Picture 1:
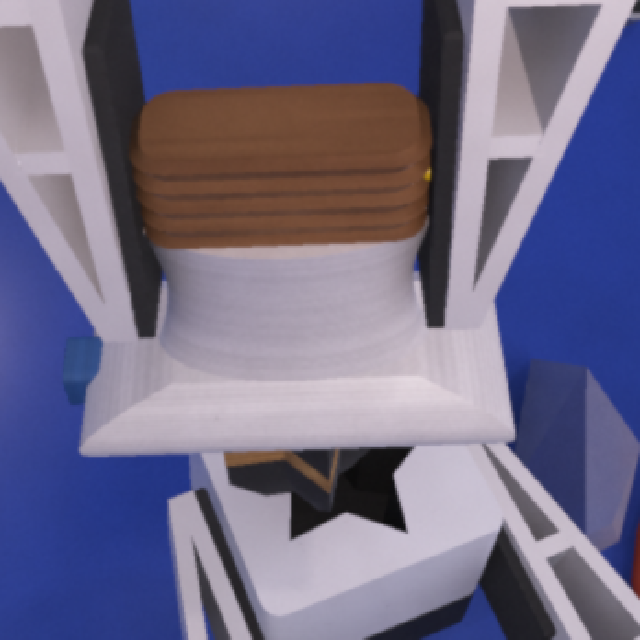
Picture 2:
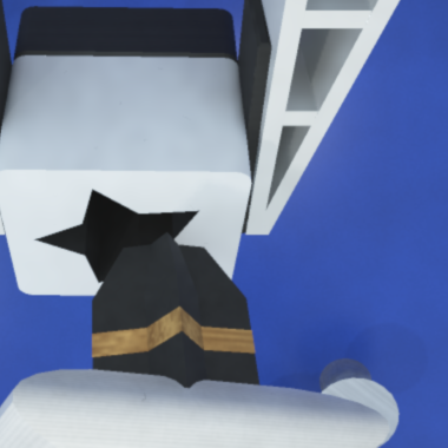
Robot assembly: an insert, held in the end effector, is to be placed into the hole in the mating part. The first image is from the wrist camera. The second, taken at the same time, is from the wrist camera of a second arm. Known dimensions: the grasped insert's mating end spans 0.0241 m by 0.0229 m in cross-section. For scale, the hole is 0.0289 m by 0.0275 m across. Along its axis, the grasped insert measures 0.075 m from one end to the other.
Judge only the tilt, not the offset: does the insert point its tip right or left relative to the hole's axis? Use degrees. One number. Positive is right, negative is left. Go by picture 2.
-3
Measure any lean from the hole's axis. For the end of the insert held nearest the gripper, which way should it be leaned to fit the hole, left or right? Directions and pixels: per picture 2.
left
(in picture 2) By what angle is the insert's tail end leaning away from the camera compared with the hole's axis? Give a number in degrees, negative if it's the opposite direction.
3
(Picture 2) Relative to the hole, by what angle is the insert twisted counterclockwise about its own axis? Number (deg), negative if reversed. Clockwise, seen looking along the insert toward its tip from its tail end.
-22
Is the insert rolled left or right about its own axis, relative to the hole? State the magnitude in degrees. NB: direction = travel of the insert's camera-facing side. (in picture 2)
22 deg right
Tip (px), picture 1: [303, 469]
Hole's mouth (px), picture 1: [340, 462]
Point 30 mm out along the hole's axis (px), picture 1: [355, 358]
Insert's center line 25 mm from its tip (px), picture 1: [297, 380]
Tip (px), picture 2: [162, 254]
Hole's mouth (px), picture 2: [123, 240]
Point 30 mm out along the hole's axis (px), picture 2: [119, 416]
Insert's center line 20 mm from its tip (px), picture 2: [172, 370]
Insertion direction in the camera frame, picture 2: [0.00, -0.78, 0.63]
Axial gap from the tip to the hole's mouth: 2.7 mm
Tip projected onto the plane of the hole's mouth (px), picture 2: [162, 240]
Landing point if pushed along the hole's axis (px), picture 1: [302, 478]
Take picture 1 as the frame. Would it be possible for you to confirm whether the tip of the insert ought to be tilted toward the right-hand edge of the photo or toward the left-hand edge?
It ought to be tilted toward the left-hand edge.
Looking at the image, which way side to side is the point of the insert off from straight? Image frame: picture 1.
Right
